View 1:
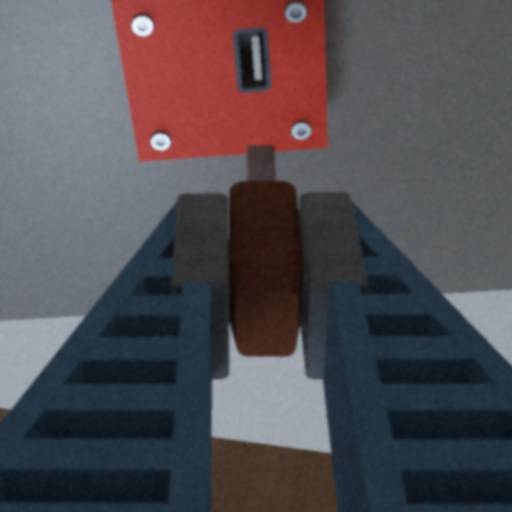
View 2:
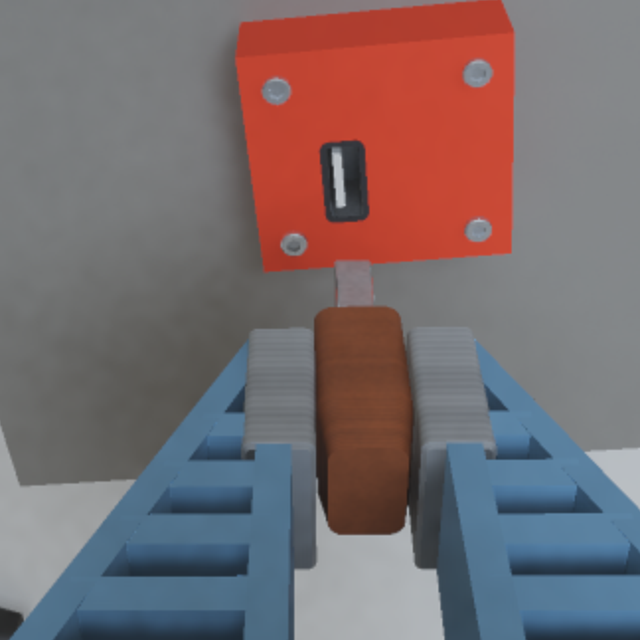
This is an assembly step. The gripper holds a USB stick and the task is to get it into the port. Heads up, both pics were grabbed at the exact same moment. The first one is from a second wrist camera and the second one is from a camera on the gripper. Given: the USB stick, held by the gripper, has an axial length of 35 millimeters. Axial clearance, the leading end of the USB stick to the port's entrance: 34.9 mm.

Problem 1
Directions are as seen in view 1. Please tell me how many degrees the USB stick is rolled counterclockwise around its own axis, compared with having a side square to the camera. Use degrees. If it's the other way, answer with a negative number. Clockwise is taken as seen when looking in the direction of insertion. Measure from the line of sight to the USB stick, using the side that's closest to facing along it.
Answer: -3
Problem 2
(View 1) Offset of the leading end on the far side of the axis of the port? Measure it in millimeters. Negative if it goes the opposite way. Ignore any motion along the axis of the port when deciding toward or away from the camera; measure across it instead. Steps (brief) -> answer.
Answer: View 1: leading end at (259, 173), port at (252, 60)
View 2: leading end at (351, 298), port at (344, 182)
Let g be the gap along the axis, d the offset away from view 1's camera, and s the offset to the right in view 1
s ≈ 0.0 mm
In view 1 it looks 18.8 mm out along the axis: 0.47 g + 0.88 d = 18.8
In view 2 it looks 14.9 mm out along the axis: 0.49 g - 0.87 d = 14.9
Solving: g = 35.1 mm, d = 2.6 mm
Final answer: 2.6
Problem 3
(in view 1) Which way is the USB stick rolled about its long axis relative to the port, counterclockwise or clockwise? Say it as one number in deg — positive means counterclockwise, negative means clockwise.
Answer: -5
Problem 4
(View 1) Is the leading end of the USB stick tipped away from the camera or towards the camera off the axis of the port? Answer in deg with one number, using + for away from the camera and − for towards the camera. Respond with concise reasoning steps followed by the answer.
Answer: Leading end at (259, 173)
30 mm back along its center line: (265, 301)
If it were straight, that would be at (268, 300)
The difference has a component of 0.0 px towards the camera
At about 5.29 px/mm, that's 0.0 / 5.29 = 0.0 mm
Its tail end leans asin(0.0 / 30) = 0° that way
Final answer: 0
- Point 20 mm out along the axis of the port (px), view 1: (255, 113)
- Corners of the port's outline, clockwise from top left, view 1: (237, 33), (262, 31), (266, 86), (242, 88)
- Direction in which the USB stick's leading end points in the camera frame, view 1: [0.03, -0.55, 0.83]
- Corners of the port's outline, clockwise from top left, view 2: (325, 148), (358, 145), (363, 215), (331, 217)
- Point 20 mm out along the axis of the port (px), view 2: (349, 252)
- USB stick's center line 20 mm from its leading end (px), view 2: (360, 400)
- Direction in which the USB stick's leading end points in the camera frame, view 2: [0.01, -0.55, 0.83]
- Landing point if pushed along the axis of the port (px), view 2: (343, 167)
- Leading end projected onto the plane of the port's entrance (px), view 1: (253, 72)
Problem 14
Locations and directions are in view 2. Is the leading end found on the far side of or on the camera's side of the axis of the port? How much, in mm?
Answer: 2.7 mm to the camera's side
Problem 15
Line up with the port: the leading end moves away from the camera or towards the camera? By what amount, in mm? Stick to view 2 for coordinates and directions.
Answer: 2.7 mm away
